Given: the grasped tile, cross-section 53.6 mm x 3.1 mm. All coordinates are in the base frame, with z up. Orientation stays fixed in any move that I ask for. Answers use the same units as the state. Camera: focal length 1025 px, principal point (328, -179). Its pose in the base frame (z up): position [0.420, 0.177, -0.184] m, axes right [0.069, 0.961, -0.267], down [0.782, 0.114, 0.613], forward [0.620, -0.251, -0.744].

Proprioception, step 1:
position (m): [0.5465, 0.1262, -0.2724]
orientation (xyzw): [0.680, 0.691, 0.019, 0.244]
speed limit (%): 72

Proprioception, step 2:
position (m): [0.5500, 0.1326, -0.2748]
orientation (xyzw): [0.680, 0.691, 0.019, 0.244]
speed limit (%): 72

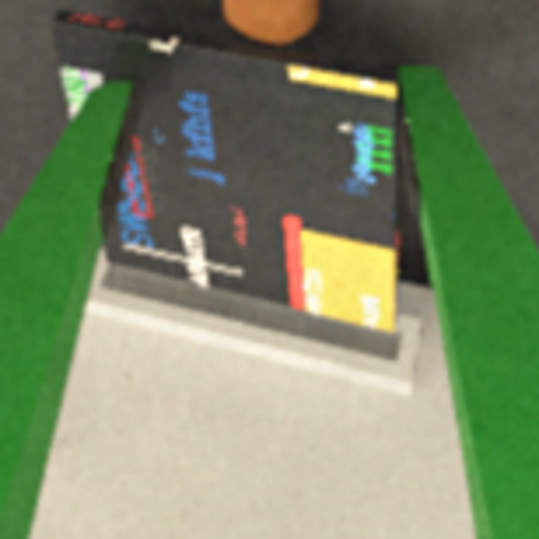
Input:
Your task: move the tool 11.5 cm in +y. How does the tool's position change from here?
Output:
[0.0000, 0.1150, 0.0000]

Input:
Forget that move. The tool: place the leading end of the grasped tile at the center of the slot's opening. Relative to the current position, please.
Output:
[0.0029, 0.0002, 0.0022]
